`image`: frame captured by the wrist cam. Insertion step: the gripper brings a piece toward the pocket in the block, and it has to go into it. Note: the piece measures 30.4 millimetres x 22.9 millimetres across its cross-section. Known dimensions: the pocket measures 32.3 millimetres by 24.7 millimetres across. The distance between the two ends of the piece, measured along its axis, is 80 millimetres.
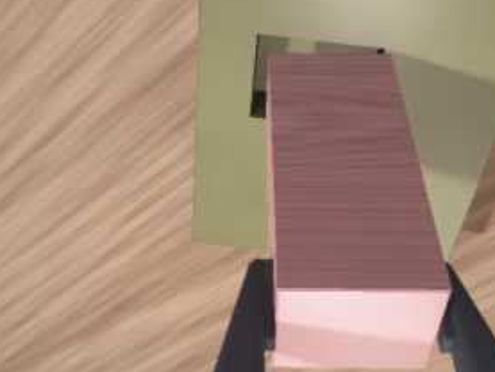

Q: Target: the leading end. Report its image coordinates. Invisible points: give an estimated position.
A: [325, 92]

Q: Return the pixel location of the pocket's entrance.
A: [313, 84]

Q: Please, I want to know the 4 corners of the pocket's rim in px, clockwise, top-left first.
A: [257, 33], [385, 48], [365, 131], [249, 117]

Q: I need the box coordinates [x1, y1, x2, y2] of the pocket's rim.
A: [249, 33, 385, 131]

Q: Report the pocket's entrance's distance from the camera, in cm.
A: 20.1 cm

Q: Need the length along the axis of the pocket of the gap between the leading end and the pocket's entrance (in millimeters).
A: 3.2

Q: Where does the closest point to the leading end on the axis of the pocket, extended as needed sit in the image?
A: [313, 91]

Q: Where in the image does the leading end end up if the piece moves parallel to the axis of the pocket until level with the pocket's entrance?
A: [325, 86]

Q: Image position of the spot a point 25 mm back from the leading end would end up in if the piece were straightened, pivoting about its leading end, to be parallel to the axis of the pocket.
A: [322, 150]

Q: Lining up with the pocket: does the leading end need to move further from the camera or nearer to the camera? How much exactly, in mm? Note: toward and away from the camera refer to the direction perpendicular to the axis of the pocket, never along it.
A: 0.3 mm nearer

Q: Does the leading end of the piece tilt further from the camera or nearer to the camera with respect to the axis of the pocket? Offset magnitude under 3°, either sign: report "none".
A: none

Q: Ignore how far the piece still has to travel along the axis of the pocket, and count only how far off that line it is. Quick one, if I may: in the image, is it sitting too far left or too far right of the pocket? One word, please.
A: right

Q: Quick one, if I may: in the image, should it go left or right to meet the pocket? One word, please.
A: left

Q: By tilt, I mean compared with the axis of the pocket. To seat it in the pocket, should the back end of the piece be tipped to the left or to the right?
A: left

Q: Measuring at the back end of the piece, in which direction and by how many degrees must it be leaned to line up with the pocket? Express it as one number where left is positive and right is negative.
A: +6°
